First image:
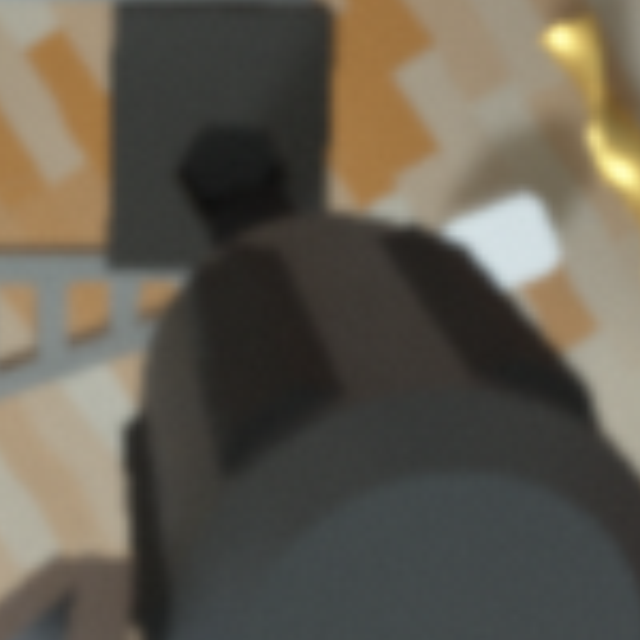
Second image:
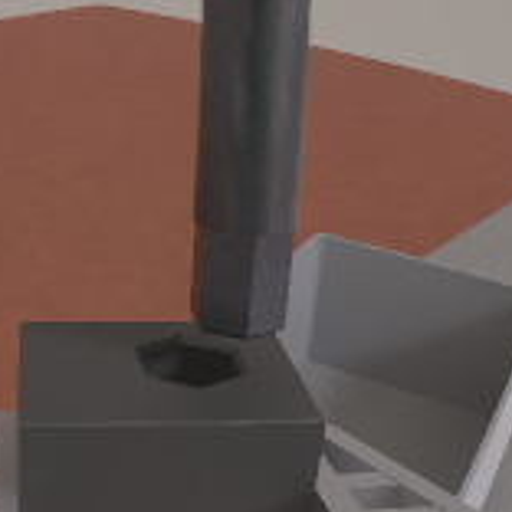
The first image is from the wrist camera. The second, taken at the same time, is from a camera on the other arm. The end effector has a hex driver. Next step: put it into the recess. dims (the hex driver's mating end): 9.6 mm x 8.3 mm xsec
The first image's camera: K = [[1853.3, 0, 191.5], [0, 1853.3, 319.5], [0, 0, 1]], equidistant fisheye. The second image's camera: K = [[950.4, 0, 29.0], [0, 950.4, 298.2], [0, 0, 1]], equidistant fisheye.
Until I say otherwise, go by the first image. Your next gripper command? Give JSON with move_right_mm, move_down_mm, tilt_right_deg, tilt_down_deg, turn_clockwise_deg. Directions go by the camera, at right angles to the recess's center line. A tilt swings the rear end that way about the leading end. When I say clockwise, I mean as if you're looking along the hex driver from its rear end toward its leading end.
{"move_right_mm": -2.1, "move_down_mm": -4.8, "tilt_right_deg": -2, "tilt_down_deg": -1, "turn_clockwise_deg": 0}
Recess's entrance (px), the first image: x=232, y=173
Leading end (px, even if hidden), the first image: x=255, y=227
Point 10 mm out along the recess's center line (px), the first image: x=237, y=193
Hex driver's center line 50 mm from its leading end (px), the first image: x=324, y=387
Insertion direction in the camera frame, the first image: [-0.02, -0.26, 0.96]
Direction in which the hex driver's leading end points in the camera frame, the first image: [-0.06, -0.27, 0.96]
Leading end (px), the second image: x=236, y=324
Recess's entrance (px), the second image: x=189, y=360
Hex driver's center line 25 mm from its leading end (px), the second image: x=254, y=58
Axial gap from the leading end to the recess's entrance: 2.7 mm
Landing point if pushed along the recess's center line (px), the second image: x=234, y=349
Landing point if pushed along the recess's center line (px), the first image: x=254, y=222
